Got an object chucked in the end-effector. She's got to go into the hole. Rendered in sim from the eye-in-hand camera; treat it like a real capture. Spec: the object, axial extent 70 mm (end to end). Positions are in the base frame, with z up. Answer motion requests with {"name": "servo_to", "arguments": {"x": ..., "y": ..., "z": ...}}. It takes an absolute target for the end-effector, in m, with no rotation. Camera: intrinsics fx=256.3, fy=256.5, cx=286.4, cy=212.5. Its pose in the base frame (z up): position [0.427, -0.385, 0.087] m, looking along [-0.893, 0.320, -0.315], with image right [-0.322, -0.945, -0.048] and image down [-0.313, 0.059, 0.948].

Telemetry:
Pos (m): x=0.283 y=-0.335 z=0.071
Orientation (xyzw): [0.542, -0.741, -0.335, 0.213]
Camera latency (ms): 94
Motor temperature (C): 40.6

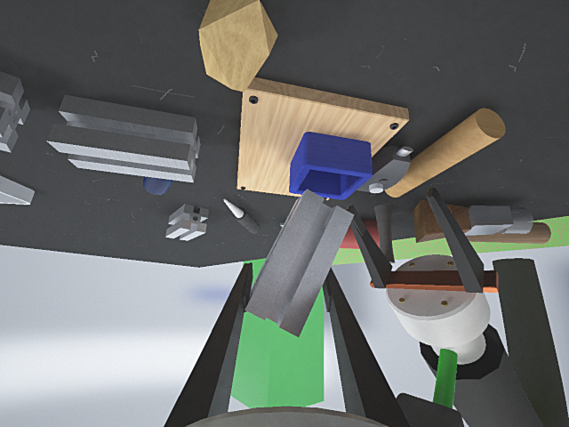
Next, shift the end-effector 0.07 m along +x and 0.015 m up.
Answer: {"name": "servo_to", "arguments": {"x": 0.353, "y": -0.335, "z": 0.086}}
